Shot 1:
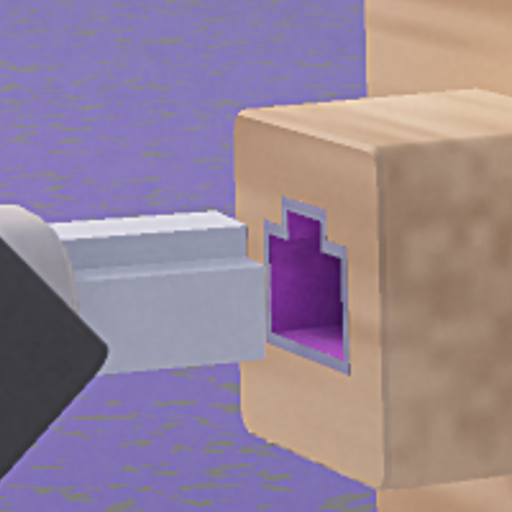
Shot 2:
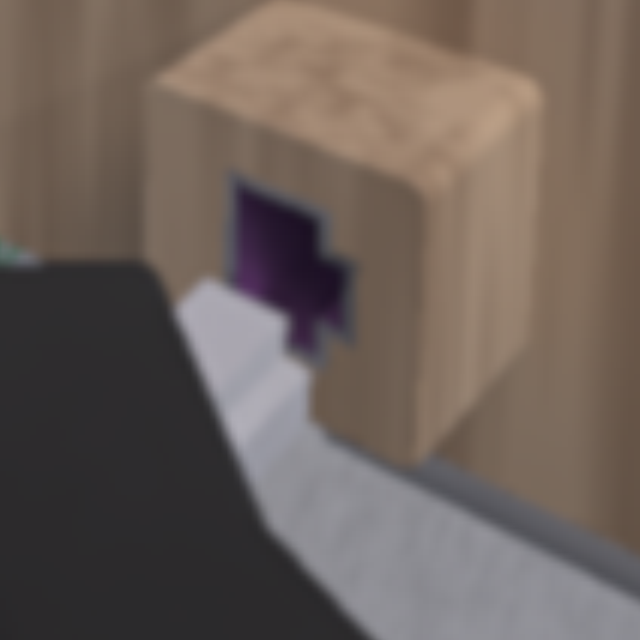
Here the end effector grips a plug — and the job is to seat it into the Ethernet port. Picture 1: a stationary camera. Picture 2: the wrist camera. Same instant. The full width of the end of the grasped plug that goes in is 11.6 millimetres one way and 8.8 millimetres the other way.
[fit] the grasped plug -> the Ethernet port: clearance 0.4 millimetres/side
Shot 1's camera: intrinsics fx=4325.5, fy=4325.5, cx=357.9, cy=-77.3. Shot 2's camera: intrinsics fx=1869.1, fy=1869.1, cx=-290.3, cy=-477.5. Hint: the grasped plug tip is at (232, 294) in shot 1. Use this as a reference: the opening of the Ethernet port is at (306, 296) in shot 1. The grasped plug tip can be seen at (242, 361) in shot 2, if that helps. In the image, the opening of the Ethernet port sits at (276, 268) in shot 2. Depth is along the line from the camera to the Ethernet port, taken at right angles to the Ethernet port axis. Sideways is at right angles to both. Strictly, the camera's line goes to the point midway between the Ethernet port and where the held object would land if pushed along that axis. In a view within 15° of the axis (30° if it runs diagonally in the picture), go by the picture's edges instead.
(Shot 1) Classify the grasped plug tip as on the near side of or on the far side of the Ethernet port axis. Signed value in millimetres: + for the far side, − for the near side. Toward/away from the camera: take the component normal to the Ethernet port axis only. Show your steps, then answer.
Shot 1: tip at (232, 294), Ethernet port at (306, 296)
Shot 2: tip at (242, 361), Ethernet port at (276, 268)
Let g be the gap along the axis, d the offset away from shot 1's camera, and s the offset downward in shot 1
s ≈ -0.7 mm
In shot 1 it looks 5.1 mm out along the axis: 0.91 g + 0.41 d = 5.1
In shot 2 it looks 6.5 mm out along the axis: 0.68 g - 0.5 d + 0.53 s = 6.5
Solving: g = 7.3 mm, d = -3.8 mm
Answer: -3.8
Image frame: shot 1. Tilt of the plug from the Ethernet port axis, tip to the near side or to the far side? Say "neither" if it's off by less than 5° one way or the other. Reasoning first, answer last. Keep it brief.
If it were straight, the plug would be seen about 67° from end-on
It's seen about 66° from end-on
Its rear end leans 67 - 66 = 1° to the near side, so its tip points to the far side
Answer: neither
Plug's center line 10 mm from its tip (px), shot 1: (101, 305)
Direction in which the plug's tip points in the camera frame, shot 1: [0.89, -0.04, 0.45]
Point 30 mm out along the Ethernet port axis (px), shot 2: (51, 467)
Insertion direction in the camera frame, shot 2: [0.72, -0.19, 0.67]
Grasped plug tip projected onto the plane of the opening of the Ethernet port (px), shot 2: (291, 315)
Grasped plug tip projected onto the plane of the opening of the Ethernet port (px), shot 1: (326, 284)
